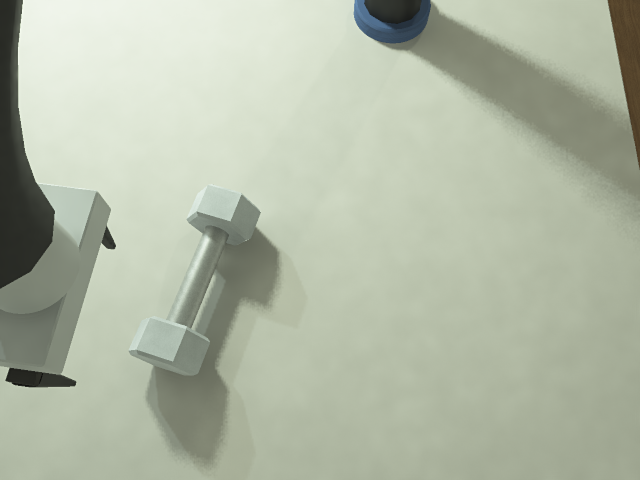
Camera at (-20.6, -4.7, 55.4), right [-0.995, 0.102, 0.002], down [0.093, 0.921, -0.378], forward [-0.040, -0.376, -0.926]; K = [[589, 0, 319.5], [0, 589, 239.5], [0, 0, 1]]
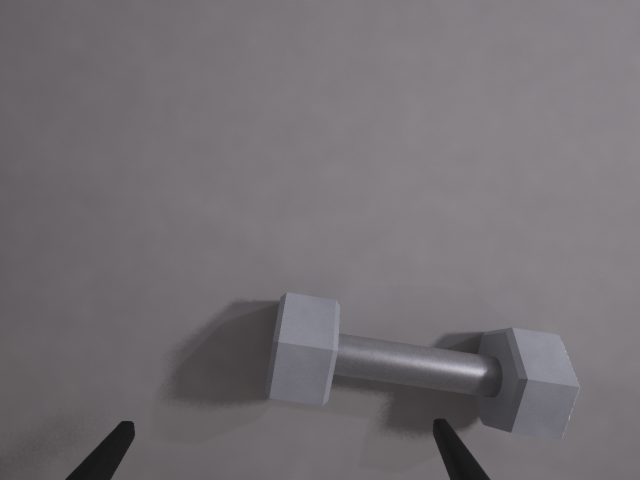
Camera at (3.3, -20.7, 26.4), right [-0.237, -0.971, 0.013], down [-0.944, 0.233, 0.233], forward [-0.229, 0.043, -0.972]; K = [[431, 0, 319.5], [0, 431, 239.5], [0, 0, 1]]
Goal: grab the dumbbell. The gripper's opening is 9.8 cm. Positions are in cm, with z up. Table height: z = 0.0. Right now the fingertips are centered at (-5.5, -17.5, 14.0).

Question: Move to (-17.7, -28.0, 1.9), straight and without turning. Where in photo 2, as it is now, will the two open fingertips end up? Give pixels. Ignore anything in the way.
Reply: (424, 430) and (572, 429)

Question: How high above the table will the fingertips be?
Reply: 1.9 cm

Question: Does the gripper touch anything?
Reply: Yes

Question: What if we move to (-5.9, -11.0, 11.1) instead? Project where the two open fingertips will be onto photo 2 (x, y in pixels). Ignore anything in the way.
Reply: (11, 424) and (256, 422)

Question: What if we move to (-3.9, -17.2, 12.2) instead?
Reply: (130, 360) and (401, 359)

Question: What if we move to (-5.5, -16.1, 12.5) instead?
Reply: (113, 410) and (383, 408)
